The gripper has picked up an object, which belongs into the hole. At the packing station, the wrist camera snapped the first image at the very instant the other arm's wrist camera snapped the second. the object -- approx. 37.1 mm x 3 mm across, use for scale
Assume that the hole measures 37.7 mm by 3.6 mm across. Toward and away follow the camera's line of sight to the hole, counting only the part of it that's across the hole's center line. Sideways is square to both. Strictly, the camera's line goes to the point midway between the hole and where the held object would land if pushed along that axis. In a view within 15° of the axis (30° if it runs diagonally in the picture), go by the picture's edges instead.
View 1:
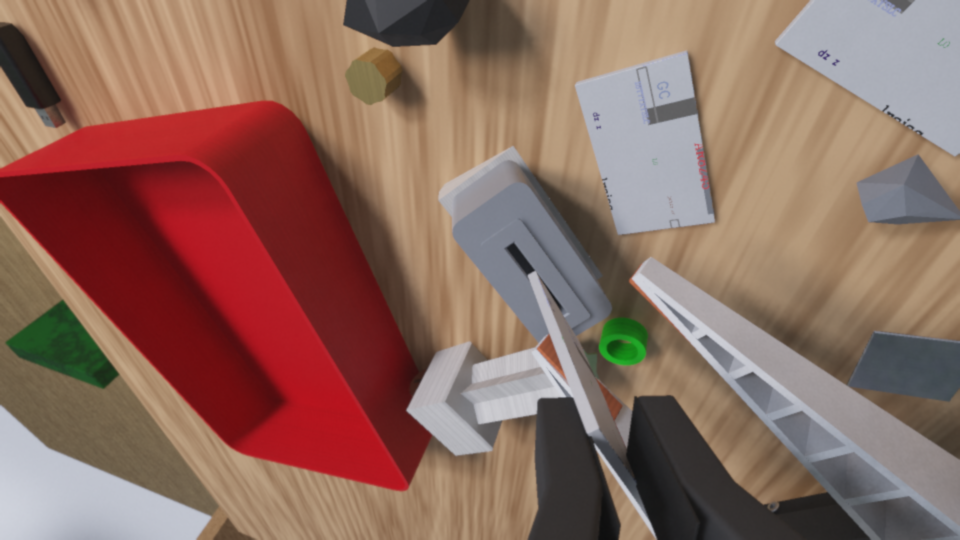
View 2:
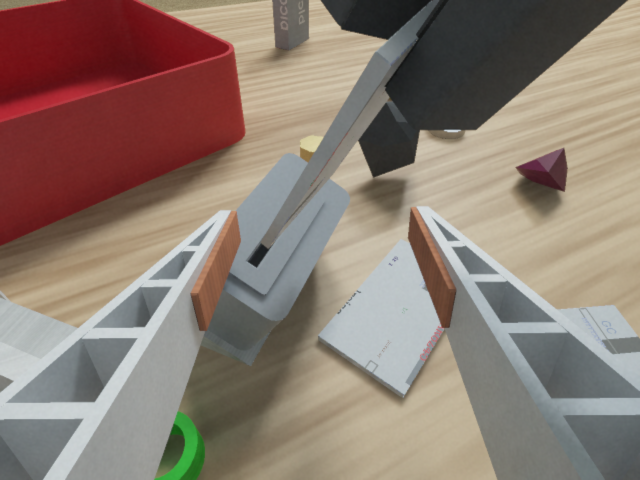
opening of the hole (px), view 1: (538, 282)
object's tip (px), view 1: (554, 309)
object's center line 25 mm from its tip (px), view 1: (574, 357)
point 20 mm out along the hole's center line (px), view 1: (547, 308)
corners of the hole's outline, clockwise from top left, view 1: (506, 248), (514, 243), (567, 313), (559, 318)
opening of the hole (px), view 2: (279, 226)
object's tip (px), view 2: (299, 205)
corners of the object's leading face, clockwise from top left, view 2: (326, 168), (333, 174), (268, 249), (260, 242)
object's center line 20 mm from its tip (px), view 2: (324, 169)
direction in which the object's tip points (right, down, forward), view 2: [-0.37, 0.40, 0.84]
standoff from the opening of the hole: 18.0 mm
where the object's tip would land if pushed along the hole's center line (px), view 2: (279, 234)
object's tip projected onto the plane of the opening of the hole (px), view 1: (545, 285)
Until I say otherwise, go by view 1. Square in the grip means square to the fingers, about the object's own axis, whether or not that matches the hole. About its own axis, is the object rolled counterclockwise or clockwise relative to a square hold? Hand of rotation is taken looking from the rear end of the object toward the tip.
counterclockwise
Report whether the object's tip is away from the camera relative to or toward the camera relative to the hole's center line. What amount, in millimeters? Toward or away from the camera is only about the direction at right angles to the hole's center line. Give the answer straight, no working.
2.6 mm away
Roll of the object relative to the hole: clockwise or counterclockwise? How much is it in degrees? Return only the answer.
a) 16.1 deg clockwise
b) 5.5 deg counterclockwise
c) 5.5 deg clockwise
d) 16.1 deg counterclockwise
c
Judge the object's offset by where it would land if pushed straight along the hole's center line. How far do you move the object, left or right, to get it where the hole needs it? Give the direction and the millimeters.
2.4 mm left
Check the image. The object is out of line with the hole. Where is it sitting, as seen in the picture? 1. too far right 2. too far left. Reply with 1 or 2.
1
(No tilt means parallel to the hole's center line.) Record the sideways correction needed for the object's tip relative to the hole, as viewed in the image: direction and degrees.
Right, 1.5°
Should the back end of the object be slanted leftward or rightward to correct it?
It should be slanted leftward.
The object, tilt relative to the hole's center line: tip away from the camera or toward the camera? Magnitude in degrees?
7.8 deg toward
